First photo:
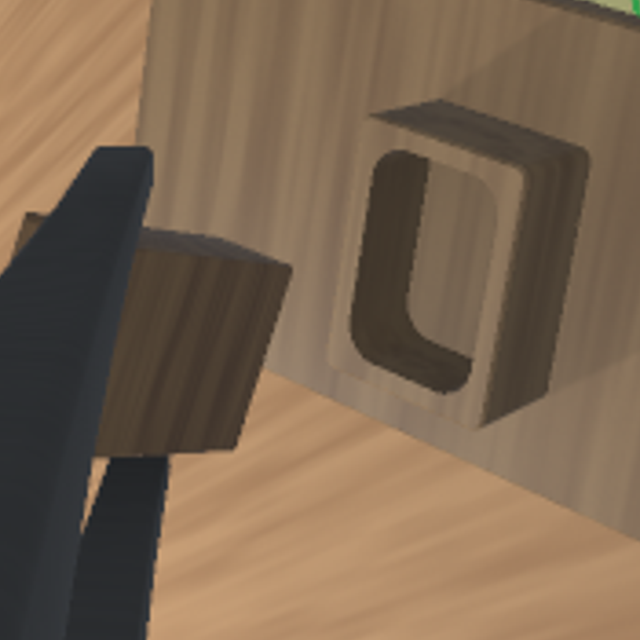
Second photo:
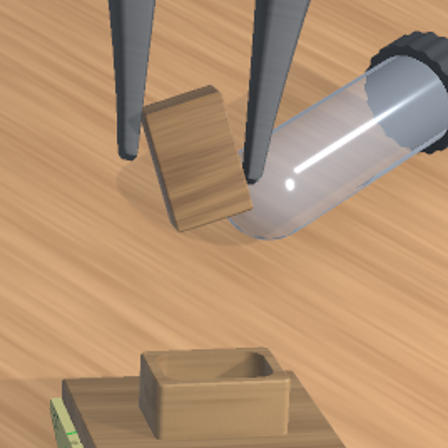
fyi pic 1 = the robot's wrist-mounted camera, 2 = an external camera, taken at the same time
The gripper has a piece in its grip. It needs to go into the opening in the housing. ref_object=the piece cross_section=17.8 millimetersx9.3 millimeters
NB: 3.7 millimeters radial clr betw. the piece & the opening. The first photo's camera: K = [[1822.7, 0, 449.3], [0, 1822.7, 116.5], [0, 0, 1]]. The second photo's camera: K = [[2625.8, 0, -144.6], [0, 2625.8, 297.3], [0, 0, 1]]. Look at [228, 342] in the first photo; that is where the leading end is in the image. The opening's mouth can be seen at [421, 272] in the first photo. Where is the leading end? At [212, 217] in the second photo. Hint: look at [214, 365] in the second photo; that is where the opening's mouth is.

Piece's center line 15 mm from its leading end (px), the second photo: [194, 155]
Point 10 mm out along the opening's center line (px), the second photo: [216, 324]
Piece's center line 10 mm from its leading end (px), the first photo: [165, 340]
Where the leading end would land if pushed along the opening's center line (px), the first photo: [441, 267]
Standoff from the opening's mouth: 35 mm
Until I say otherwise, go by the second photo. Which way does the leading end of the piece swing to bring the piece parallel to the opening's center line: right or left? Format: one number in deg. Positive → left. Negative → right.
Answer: +17
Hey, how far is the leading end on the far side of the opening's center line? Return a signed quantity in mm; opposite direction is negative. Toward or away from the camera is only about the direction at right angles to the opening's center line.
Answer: +2
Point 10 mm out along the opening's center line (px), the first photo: [366, 291]
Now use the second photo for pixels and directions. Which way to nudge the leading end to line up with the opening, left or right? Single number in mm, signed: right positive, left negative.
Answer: +2
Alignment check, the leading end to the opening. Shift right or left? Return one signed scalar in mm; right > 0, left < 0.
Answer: +2
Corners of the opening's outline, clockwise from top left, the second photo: [152, 354], [260, 350], [277, 376], [167, 380]
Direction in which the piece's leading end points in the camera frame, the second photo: [0.30, 0.91, 0.29]
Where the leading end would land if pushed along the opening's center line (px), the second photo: [206, 361]
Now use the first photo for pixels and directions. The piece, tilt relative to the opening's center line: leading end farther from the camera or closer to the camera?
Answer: Farther
